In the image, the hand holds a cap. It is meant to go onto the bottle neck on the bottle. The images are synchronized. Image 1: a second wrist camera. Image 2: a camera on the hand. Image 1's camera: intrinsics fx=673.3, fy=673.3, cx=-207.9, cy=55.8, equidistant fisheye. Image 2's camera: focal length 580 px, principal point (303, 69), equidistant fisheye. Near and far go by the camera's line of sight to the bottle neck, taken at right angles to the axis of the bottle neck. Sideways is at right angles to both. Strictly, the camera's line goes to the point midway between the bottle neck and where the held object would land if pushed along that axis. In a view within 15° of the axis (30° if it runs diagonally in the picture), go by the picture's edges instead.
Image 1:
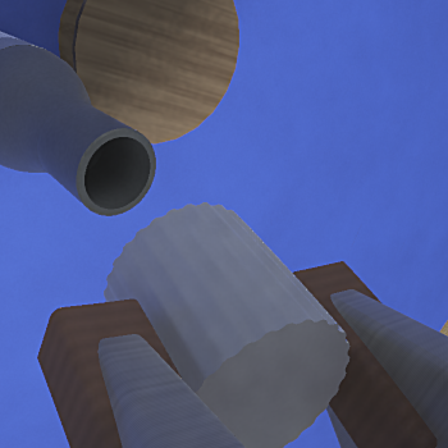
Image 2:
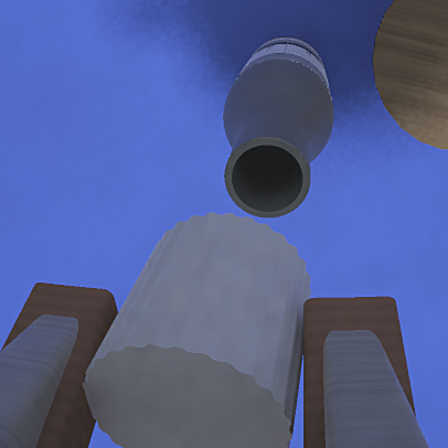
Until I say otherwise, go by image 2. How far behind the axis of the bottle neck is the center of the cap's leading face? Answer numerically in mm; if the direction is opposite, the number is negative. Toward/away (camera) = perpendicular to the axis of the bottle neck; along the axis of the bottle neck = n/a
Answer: 5.7
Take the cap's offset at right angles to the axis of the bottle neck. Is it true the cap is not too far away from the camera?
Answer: No
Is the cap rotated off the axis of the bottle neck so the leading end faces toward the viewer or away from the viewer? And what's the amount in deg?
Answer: 8.2° toward
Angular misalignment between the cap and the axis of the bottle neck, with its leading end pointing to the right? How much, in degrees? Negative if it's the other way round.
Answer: 3.2
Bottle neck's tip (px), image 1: (118, 173)
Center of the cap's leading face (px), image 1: (180, 276)
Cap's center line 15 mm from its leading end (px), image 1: (227, 346)
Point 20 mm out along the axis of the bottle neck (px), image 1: (177, 216)
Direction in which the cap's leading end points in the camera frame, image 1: [0.08, -0.28, 0.96]
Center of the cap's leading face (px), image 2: (229, 281)
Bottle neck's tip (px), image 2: (267, 179)
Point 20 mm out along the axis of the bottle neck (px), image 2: (259, 224)
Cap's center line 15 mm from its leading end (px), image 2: (205, 356)
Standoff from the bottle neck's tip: 28.6 mm
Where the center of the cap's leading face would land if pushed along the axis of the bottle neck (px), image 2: (248, 204)
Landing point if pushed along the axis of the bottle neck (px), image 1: (96, 202)
